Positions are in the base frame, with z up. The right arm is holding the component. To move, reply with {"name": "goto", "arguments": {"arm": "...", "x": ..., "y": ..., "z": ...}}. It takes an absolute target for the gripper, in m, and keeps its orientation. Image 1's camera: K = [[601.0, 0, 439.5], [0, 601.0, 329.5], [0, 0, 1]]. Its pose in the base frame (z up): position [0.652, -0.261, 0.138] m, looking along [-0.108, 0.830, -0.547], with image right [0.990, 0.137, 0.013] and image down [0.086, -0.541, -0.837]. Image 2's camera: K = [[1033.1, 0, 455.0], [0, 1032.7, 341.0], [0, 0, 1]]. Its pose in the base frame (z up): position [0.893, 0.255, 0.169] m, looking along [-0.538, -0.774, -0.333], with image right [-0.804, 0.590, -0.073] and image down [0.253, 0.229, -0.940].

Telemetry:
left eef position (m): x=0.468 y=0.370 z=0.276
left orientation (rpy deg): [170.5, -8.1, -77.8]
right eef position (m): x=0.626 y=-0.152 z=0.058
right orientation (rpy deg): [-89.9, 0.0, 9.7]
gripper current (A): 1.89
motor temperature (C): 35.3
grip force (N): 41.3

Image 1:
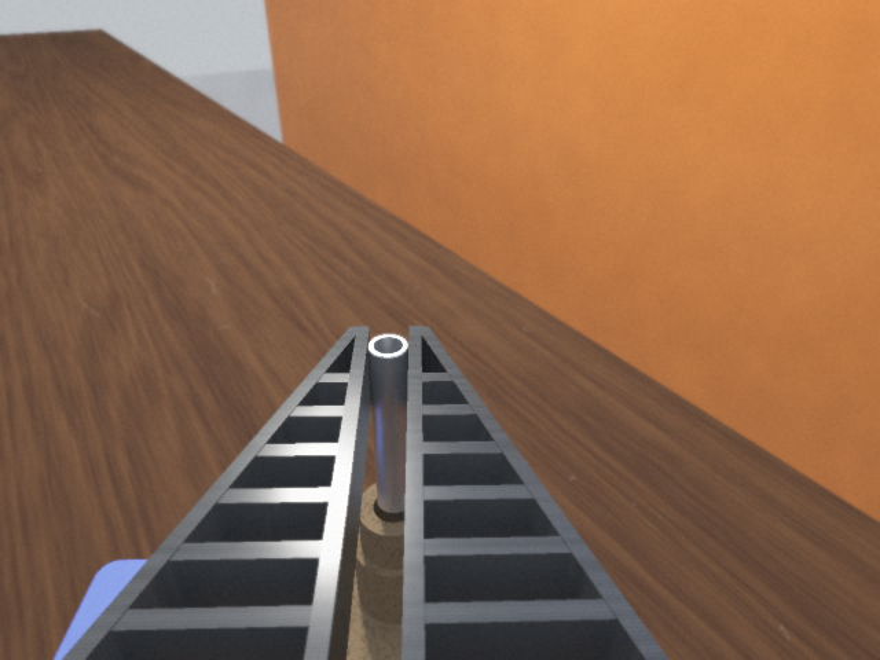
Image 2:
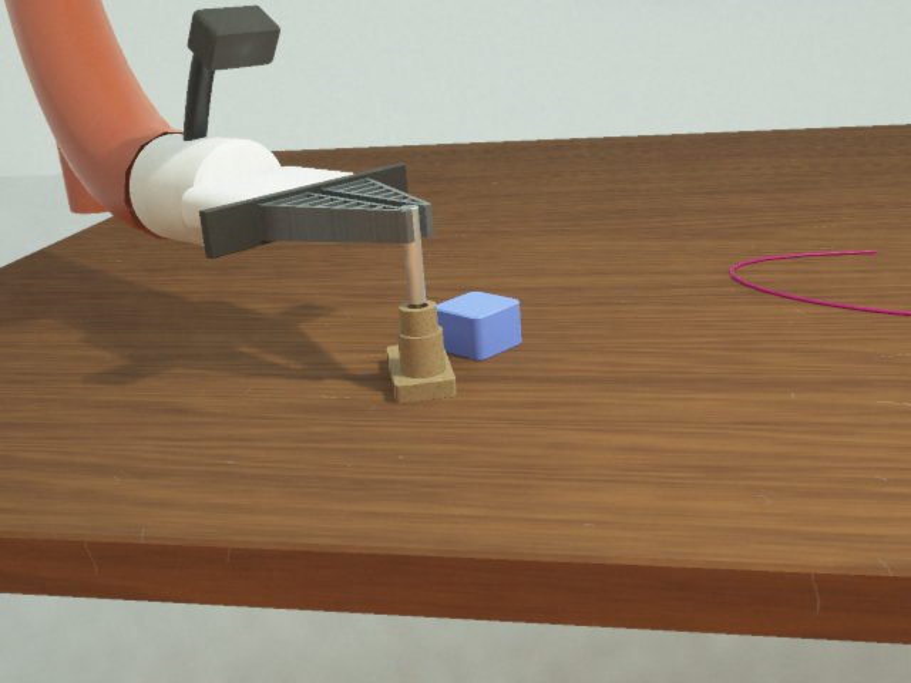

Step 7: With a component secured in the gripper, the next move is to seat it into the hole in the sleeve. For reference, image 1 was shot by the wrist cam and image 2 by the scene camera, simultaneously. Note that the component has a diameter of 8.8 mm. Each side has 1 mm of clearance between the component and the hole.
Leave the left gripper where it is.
{"name": "goto", "arguments": {"arm": "left", "x": 0.468, "y": 0.370, "z": 0.276}}

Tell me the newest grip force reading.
41.3 N
